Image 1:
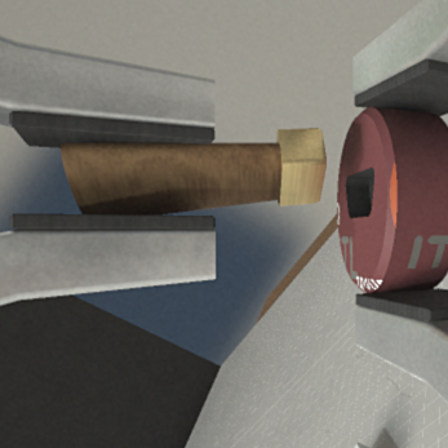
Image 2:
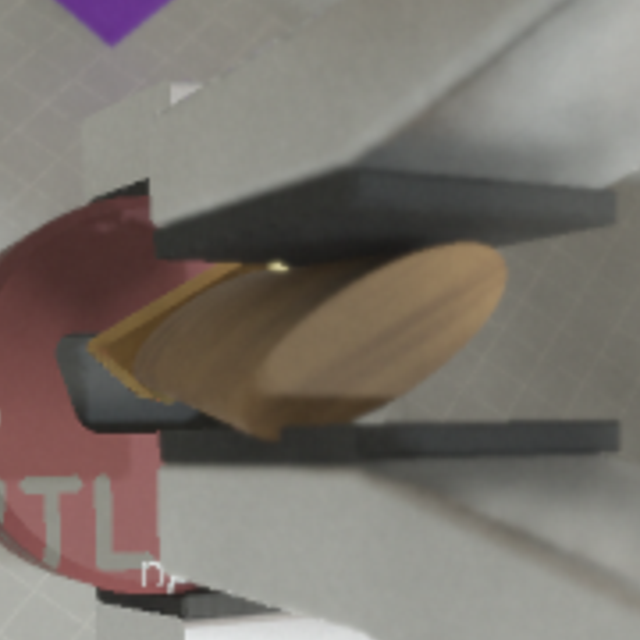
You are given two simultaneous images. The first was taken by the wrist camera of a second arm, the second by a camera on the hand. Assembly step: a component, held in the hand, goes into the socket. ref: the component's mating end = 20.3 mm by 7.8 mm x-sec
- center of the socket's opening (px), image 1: (359, 194)
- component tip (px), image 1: (320, 170)
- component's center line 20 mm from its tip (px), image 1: (224, 176)
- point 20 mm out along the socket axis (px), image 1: (268, 192)
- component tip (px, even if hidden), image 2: (187, 326)
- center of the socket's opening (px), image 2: (162, 383)
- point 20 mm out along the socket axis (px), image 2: (229, 373)
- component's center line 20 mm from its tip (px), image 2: (254, 331)
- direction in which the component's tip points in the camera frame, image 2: [-0.37, -0.13, 0.92]
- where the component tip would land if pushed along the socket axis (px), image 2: (160, 332)
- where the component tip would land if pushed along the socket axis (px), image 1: (358, 171)

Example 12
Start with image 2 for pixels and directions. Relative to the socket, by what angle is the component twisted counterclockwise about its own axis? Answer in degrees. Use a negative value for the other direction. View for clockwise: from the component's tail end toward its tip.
+31

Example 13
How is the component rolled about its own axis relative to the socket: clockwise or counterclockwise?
counterclockwise

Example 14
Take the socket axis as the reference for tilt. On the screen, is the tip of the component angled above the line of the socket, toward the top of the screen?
Yes

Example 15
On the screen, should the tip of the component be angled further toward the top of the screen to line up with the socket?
No

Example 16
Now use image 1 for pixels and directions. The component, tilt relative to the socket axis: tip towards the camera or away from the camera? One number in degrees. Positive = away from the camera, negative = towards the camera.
-1
